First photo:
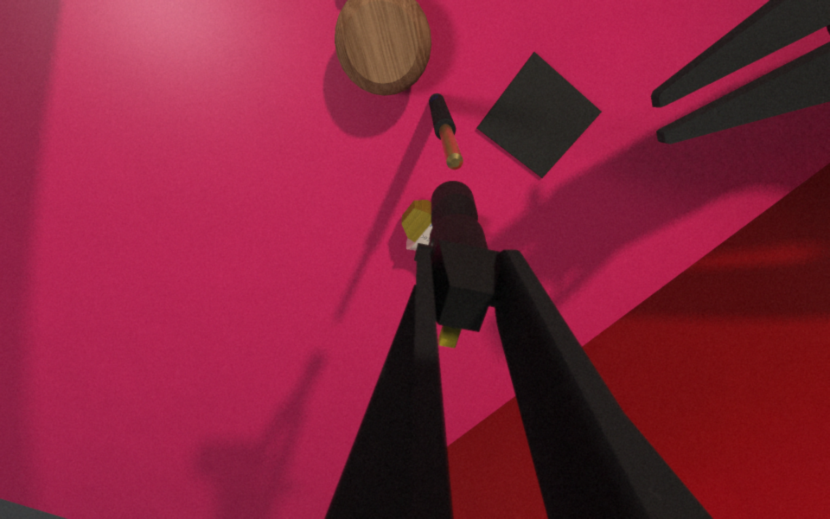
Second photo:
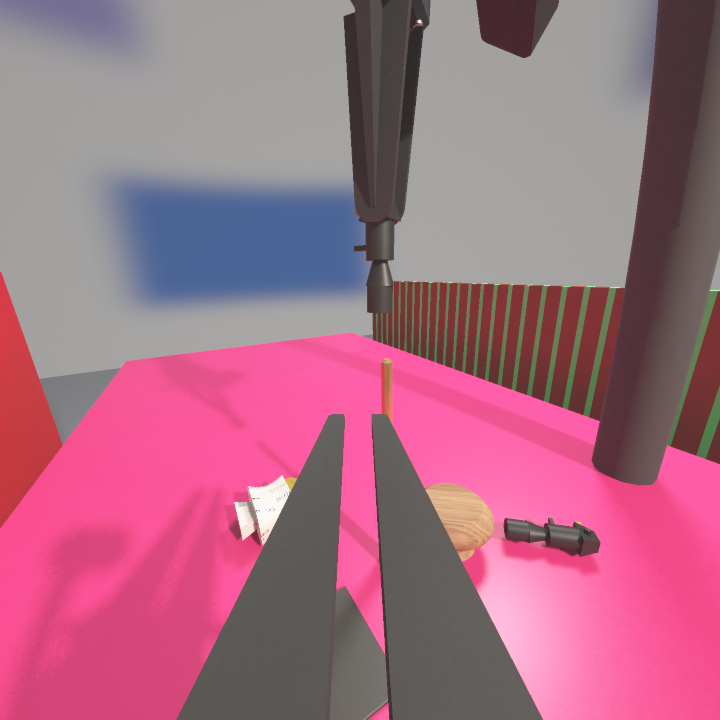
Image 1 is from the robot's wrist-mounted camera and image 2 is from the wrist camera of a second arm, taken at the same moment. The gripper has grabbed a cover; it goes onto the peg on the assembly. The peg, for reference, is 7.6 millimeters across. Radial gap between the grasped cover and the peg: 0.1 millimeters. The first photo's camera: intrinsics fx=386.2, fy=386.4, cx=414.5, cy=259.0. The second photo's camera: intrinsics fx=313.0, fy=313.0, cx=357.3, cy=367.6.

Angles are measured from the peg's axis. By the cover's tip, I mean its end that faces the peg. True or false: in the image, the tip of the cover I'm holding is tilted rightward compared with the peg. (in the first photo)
True
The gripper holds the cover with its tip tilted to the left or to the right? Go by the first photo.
The tip is tilted to the right.
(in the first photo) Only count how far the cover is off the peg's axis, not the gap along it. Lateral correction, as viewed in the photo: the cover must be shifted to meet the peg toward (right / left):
Right
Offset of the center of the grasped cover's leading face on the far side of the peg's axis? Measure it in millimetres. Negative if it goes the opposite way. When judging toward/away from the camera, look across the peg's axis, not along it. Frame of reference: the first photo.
4.7
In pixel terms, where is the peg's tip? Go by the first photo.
(455, 162)
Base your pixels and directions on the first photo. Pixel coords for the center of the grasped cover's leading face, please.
(452, 200)
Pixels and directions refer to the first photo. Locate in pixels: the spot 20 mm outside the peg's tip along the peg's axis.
(459, 177)
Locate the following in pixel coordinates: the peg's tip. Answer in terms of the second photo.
(386, 359)
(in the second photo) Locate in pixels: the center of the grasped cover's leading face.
(379, 312)
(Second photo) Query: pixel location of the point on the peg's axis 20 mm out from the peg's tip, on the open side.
(386, 329)
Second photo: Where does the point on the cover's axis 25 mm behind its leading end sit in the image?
(379, 271)
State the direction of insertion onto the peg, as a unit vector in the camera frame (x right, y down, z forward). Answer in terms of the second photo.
[0.03, 0.95, 0.30]
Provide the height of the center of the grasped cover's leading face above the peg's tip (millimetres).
30.2 mm
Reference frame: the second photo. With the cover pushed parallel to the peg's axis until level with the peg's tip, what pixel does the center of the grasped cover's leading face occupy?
(380, 357)
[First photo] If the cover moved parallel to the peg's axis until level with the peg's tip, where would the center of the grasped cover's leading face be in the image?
(446, 175)
